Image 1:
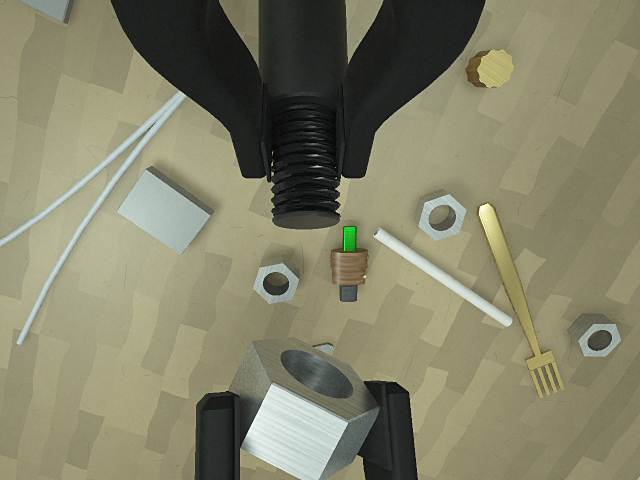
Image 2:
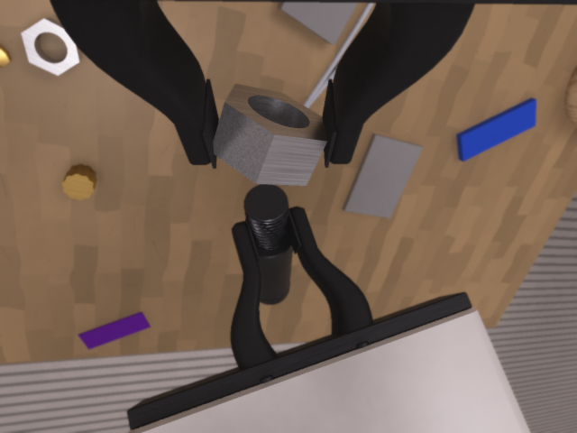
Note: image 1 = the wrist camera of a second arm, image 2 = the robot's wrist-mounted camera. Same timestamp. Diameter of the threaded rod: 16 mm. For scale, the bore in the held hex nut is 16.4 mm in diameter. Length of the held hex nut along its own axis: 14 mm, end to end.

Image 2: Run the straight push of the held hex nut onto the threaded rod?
No. Swing the held hex nut's tail end 21° left and 25° towards the camera, pivoting on its leading end. Shift the held hex nut 4.7 mm away from the camera. Then push it straight on.
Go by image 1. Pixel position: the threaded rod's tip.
(306, 223)
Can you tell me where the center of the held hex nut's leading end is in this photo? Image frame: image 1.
(317, 372)
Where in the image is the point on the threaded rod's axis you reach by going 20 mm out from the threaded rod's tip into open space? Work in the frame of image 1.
(307, 312)
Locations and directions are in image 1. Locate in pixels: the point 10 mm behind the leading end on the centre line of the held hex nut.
(296, 414)
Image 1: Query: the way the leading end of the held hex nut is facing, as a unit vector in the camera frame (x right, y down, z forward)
[0.43, -0.89, -0.12]
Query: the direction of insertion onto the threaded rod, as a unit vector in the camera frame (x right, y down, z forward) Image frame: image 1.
[-0.02, -0.98, 0.18]
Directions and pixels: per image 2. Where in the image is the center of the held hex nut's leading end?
(262, 157)
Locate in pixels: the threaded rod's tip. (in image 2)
(266, 201)
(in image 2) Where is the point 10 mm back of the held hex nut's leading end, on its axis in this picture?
(274, 124)
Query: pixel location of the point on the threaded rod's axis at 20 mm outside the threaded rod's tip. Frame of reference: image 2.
(264, 168)
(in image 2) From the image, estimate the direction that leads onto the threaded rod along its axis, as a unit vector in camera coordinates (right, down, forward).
[-0.02, 0.47, 0.88]
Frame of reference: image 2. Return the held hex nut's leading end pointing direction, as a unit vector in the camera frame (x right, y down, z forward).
[-0.35, 0.76, 0.55]
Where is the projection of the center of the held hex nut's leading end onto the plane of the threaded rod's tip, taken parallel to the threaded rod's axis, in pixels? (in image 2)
(265, 213)
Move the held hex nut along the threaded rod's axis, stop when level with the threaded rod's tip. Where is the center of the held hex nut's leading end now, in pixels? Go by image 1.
(313, 218)
